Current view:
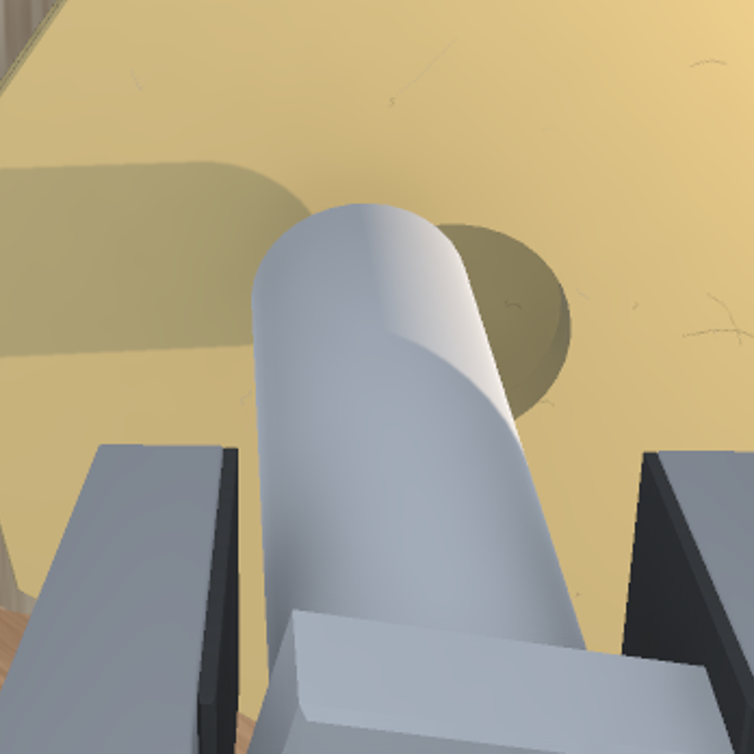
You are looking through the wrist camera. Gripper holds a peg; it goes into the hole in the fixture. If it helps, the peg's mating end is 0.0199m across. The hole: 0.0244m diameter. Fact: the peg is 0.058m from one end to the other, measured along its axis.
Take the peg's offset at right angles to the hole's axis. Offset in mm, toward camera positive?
10.2 mm
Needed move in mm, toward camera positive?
-10.2 mm
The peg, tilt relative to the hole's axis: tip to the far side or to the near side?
near side
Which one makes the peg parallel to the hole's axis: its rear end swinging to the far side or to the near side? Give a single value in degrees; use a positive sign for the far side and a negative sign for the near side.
-5
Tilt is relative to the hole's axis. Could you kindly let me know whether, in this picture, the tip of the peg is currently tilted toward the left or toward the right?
The tip is tilted toward the left.
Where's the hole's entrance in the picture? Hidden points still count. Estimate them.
[448, 335]
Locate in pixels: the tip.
[359, 298]
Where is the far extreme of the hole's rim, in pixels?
[464, 437]
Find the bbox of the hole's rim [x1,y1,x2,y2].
[327, 224, 570, 438]
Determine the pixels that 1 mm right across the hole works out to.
10.1
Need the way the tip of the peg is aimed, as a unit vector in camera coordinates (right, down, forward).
[-0.06, -0.42, 0.91]
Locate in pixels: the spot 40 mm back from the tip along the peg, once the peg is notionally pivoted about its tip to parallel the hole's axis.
[391, 602]
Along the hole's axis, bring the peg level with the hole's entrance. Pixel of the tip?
[355, 257]
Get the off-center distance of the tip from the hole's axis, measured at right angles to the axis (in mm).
12.8 mm
